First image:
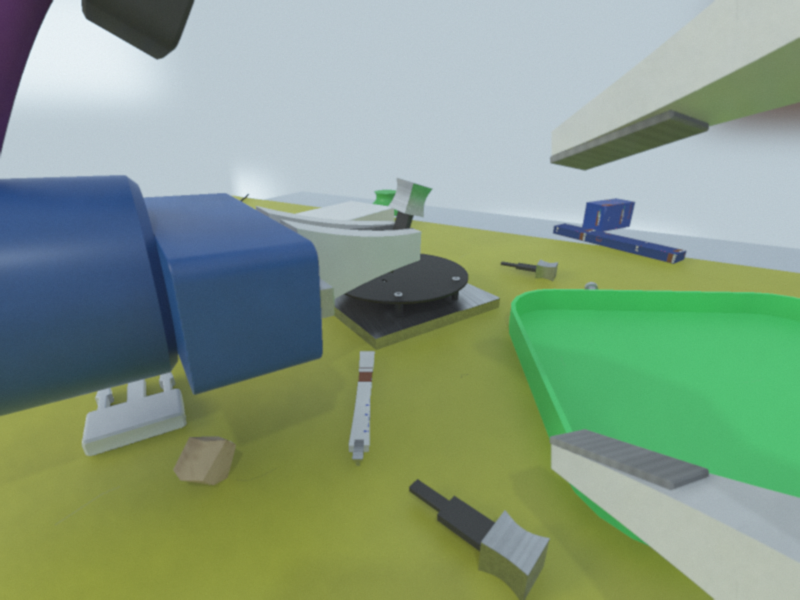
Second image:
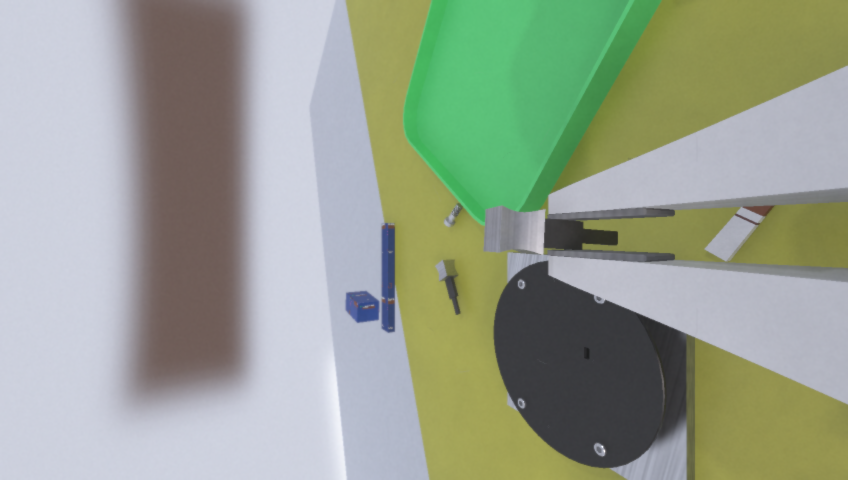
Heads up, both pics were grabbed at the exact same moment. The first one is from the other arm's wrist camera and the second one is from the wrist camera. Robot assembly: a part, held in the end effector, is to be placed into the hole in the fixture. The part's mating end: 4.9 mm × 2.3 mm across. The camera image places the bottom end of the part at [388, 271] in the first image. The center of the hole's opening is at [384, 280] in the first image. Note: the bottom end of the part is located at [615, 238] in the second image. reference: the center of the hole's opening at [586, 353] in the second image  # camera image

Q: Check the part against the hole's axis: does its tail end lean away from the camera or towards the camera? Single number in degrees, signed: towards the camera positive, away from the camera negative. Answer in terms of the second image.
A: -16

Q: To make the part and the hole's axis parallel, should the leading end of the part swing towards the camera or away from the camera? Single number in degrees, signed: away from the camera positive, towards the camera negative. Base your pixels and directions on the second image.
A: 16

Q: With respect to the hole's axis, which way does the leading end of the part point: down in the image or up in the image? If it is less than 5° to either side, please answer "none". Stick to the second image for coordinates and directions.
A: Down

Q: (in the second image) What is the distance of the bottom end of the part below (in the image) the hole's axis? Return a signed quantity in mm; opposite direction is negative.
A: -41.1

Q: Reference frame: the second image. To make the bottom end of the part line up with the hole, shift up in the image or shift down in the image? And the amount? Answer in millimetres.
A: 41.1 mm down

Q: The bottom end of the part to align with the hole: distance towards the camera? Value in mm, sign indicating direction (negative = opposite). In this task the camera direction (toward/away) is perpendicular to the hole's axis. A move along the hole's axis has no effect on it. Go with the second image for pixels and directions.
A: -47.3

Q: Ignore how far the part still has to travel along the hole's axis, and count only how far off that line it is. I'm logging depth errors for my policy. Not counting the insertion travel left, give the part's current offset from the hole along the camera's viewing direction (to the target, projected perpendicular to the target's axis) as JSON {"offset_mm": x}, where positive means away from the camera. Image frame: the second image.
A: {"offset_mm": -47.3}
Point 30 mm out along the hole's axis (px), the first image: [383, 237]
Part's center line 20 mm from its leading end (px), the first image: [399, 233]
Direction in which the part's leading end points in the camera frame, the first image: [-0.28, 0.92, 0.28]
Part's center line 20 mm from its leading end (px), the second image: [563, 234]
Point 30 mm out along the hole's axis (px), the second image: [542, 365]
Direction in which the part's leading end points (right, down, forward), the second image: [0.98, 0.06, 0.21]
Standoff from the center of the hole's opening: 29.7 mm
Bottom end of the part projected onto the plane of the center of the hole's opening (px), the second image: [660, 238]
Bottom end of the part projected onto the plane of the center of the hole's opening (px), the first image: [389, 322]
